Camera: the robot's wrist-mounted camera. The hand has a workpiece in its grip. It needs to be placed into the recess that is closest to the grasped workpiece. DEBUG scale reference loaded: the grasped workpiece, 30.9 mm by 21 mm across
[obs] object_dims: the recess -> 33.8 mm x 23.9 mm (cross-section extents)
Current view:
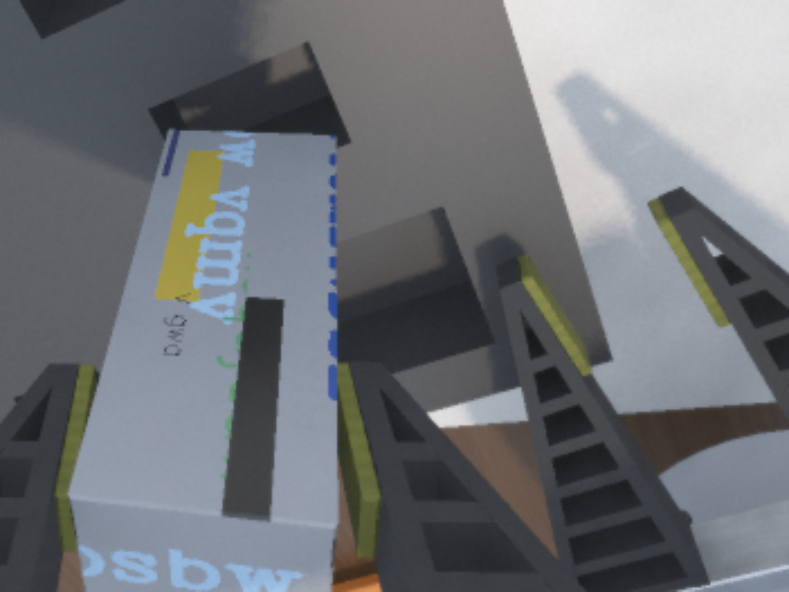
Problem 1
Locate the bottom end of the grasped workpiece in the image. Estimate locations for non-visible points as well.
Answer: (250, 177)
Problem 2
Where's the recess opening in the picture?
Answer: (249, 125)
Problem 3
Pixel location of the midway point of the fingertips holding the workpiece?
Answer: (213, 390)
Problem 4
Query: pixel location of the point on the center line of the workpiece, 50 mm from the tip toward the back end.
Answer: (226, 366)
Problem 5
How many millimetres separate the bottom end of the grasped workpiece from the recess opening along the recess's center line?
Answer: 10.3 mm
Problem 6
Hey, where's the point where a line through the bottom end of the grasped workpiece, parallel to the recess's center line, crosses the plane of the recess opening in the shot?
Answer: (248, 151)
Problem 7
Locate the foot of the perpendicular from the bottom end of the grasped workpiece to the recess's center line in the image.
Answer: (252, 151)
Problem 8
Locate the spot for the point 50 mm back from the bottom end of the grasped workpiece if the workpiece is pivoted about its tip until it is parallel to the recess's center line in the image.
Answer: (266, 354)
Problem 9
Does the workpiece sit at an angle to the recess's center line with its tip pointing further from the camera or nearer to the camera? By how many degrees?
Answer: Nearer, 3°
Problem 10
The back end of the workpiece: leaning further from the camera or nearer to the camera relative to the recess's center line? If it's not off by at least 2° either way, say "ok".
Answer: Further
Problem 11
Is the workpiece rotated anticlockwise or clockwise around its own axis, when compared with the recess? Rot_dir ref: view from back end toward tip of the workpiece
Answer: Clockwise
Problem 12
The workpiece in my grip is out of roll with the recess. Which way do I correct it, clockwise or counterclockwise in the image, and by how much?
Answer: Counterclockwise, by 23°.
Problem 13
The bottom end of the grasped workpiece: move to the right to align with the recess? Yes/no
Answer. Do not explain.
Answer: Yes
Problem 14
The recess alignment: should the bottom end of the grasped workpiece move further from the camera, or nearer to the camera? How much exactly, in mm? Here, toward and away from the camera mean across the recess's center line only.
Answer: Nearer, 5.8 mm
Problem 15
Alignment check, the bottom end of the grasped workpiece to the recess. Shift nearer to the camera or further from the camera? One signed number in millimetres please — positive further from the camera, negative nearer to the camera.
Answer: -5.8
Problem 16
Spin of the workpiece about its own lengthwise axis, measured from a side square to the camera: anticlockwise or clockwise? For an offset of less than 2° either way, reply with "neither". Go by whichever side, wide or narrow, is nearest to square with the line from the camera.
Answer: Anticlockwise
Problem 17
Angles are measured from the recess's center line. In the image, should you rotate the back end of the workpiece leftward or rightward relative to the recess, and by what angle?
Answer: Rightward, 7°
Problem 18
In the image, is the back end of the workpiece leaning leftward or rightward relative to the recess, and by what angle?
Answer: Leftward, 7°
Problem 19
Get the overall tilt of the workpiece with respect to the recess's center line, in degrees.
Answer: 7°
